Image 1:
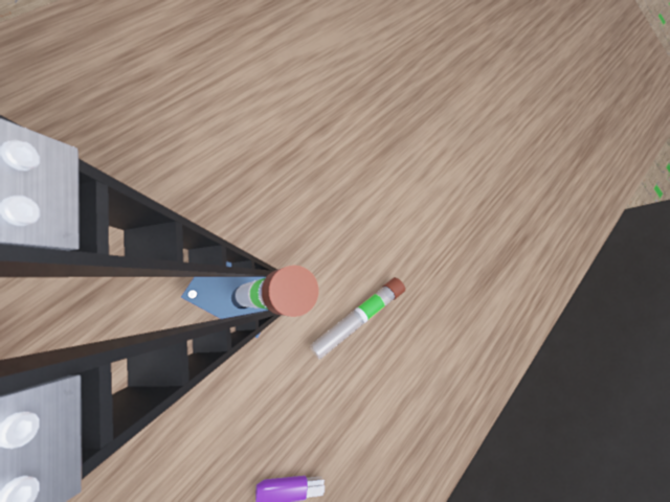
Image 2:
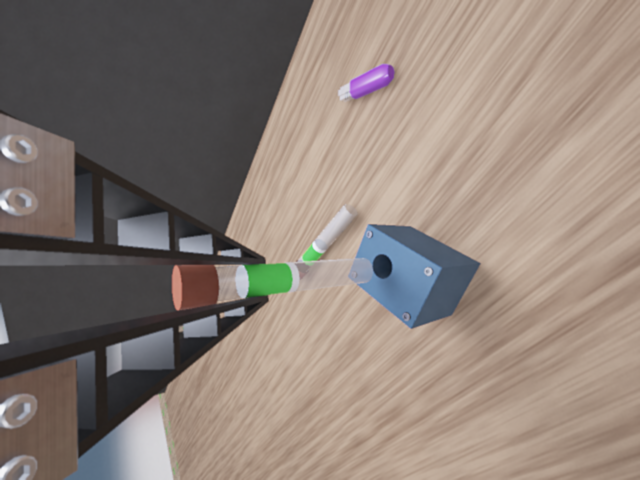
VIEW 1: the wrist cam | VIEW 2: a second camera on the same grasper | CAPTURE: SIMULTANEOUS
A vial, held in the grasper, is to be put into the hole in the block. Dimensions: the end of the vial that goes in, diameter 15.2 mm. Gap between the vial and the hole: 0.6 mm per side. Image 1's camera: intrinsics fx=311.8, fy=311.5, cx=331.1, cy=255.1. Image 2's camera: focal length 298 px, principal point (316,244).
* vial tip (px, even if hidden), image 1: (247,295)
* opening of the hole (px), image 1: (243,297)
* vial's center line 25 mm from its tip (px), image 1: (253,294)
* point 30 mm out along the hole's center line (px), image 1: (246,297)
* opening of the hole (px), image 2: (382,266)
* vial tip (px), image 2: (365,270)
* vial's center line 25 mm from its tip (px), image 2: (334,273)
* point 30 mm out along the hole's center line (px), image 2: (350,269)
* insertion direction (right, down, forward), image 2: [0.77, -0.01, 0.64]
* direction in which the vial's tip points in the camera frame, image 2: [0.81, -0.01, 0.59]
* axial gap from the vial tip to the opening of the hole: 15.2 mm
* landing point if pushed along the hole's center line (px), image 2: (380,268)
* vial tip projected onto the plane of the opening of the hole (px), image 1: (245,295)
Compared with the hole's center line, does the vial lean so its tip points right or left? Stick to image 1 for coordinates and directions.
left
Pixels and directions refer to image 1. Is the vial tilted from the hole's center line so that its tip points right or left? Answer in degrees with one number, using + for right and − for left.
-4
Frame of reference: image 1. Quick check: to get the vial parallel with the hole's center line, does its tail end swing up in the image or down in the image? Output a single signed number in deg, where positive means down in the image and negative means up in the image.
0
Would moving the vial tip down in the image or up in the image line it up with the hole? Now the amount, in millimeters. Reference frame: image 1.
1.6 mm down
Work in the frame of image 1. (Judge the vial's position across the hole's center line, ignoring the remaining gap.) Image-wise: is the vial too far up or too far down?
Too far up
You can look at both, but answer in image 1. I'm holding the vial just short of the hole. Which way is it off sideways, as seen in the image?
Right.
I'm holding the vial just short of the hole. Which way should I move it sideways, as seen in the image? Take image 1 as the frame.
Left.
